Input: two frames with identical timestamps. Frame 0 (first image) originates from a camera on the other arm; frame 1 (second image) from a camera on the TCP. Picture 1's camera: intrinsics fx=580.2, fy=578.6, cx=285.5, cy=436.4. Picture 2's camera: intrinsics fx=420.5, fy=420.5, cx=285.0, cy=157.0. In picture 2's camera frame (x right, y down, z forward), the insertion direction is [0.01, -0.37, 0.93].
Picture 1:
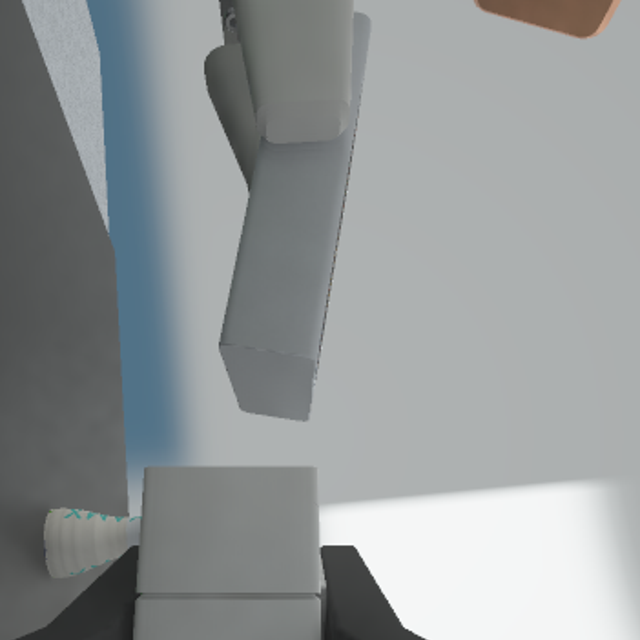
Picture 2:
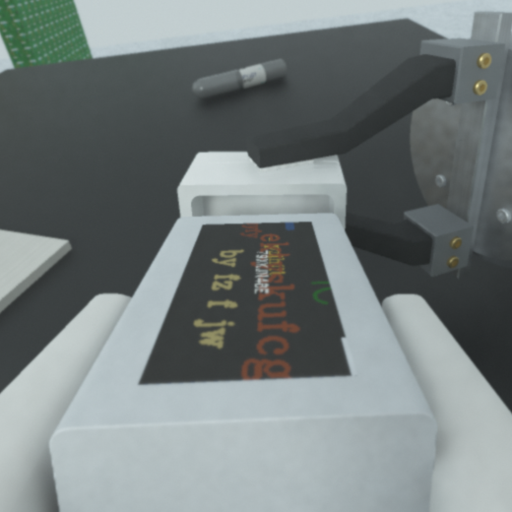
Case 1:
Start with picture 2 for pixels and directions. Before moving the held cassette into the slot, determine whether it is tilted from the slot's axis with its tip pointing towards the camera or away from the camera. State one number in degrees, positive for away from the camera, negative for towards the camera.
10

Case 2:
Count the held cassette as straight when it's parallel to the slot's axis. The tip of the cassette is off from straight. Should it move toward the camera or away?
toward

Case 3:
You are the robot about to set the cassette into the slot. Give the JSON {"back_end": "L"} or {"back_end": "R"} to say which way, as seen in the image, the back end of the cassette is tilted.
{"back_end": "R"}

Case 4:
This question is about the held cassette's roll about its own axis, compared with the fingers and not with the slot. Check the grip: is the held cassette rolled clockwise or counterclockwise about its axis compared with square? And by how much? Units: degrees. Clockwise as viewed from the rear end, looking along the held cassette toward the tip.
0°

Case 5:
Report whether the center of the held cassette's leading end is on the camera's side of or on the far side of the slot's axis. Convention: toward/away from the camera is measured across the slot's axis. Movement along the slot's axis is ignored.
Camera's side

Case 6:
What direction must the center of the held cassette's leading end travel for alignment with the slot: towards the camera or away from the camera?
Away
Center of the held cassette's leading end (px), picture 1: [271, 390]
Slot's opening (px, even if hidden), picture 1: [243, 497]
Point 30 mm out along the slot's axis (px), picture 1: [247, 318]
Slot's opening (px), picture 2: [263, 219]
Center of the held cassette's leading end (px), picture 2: [258, 242]
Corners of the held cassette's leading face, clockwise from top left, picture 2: [175, 216], [339, 212], [338, 267], [179, 272]
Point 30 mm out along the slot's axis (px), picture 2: [253, 296]
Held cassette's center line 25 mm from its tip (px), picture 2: [255, 305]
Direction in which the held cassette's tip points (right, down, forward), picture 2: [-0.05, -0.21, 0.98]
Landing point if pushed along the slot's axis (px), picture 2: [263, 205]
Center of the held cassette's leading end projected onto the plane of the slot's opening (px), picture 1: [270, 496]

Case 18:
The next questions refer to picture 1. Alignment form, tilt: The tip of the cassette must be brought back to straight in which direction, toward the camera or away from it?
The tip must be brought back 4° toward the camera.
